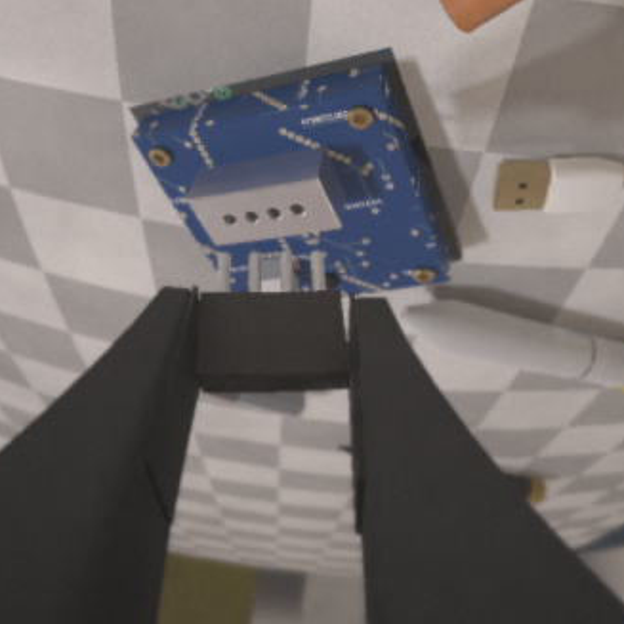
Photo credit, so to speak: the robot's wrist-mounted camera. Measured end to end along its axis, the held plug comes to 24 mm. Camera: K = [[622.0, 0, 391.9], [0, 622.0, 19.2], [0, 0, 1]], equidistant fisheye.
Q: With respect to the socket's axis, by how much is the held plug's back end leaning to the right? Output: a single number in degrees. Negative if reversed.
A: +11
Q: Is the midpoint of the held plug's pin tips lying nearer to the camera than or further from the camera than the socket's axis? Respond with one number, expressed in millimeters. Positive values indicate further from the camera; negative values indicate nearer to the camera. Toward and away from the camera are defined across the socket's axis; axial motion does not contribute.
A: -13.0
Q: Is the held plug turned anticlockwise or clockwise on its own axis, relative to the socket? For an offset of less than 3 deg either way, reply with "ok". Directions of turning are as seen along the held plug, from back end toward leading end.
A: clockwise
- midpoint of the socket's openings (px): (262, 215)
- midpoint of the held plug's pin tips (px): (270, 255)
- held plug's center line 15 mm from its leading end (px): (272, 332)
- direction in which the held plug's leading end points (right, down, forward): [-0.15, -0.51, 0.85]
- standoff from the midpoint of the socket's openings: 20.4 mm
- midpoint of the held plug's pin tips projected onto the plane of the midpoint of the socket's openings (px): (290, 175)
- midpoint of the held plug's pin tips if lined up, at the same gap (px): (241, 294)
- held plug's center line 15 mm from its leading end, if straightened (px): (253, 328)
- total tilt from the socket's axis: 11 deg
